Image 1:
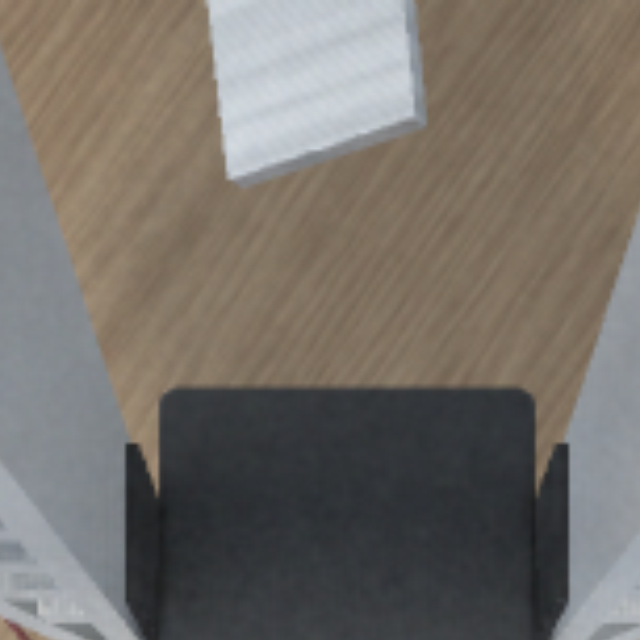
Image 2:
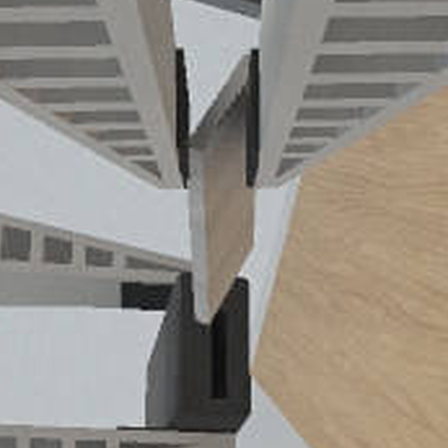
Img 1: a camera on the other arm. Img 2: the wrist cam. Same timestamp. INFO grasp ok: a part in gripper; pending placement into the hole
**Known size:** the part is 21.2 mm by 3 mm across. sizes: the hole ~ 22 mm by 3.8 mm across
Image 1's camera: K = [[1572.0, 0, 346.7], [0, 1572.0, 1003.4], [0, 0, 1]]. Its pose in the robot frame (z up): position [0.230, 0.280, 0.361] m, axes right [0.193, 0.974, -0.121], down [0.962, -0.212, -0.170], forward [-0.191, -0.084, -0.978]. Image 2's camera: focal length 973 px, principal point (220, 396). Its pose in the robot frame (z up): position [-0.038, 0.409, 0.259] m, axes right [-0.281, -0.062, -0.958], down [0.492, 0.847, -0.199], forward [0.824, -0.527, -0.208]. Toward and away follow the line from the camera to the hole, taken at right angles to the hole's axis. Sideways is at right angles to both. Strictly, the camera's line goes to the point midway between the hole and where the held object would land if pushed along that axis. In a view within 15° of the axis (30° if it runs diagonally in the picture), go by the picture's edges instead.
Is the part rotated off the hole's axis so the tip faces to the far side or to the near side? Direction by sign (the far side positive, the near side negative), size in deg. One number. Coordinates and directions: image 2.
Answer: -1
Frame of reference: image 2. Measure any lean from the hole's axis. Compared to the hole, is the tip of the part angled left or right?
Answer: Right.
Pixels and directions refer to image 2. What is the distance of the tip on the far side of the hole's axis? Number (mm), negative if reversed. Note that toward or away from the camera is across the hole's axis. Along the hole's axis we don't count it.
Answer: 3.0
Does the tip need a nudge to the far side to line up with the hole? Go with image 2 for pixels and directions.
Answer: No
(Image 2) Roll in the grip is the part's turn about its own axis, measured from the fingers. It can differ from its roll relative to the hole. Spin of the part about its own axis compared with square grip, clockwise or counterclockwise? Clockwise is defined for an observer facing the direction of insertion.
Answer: Clockwise
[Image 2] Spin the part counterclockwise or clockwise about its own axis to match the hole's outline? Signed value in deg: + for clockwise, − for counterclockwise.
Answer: -27
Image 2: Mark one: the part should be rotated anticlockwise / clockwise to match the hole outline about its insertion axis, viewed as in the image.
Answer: anticlockwise
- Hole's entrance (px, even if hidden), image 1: (374, 431)
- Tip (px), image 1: (325, 154)
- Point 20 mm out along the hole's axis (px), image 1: (374, 244)
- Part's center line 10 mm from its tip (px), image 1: (314, 50)
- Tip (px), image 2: (224, 282)
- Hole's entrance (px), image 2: (219, 354)
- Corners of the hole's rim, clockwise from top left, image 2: (211, 310), (226, 311), (227, 399), (211, 398)
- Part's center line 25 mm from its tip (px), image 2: (224, 210)
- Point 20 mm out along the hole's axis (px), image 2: (236, 320)
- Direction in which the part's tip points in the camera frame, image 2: [0.01, 0.43, 0.90]
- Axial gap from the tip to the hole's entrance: 27.2 mm
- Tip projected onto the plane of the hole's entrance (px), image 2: (202, 333)
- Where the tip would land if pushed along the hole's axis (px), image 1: (325, 413)
